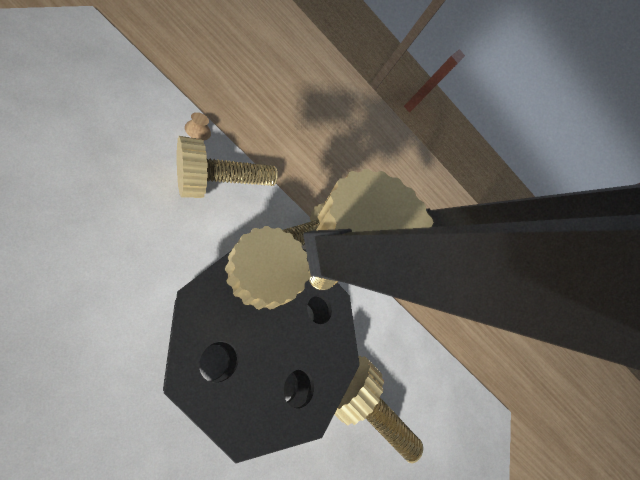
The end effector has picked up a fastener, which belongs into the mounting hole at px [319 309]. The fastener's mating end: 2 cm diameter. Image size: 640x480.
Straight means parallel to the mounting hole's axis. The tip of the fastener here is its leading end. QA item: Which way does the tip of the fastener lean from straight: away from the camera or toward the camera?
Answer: The tip leans 11° away from the camera.
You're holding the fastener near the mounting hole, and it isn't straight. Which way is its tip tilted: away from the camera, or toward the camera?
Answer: away
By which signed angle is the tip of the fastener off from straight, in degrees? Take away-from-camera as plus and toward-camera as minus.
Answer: +11°
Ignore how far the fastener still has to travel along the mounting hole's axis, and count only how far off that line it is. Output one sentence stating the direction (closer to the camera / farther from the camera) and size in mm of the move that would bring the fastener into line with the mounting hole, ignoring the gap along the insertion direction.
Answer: Move it 5 mm farther from the camera.
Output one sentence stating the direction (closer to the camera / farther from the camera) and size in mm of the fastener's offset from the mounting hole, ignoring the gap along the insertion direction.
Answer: The fastener is 5 mm closer to the camera.
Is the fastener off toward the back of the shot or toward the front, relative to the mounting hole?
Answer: Toward the front
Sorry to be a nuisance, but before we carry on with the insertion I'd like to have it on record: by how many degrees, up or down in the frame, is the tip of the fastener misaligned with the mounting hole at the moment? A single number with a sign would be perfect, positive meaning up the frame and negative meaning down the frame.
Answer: -5°
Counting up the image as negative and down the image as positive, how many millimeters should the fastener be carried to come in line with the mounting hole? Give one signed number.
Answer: +21 mm
